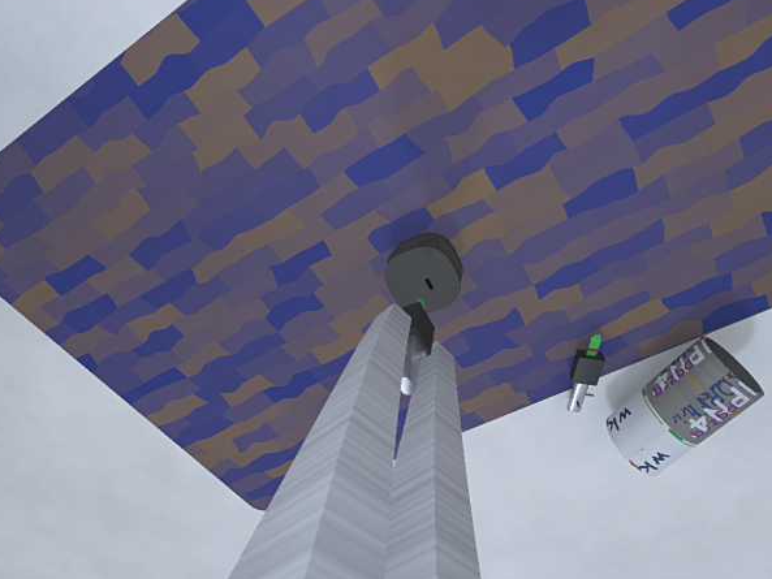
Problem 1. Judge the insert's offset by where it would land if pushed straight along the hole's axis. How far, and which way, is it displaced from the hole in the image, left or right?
0.9 mm left

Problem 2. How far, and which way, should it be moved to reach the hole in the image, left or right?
0.9 mm right

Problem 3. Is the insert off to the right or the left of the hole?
It's off to the left.

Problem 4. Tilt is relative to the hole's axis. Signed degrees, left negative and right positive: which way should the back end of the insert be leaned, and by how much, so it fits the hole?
-2°

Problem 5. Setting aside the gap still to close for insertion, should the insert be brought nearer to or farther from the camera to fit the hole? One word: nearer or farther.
farther

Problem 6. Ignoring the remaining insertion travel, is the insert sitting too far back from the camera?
No.

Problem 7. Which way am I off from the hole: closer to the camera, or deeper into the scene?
Closer to the camera.

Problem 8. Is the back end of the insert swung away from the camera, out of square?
Yes

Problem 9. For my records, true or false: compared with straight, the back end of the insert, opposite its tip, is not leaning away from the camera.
False
